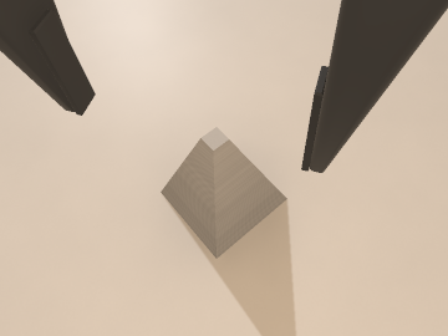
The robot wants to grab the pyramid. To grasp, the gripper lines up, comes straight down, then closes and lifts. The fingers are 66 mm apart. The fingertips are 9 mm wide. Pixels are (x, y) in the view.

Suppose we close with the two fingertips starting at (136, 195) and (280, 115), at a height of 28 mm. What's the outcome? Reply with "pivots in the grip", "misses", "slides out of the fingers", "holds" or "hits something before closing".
holds
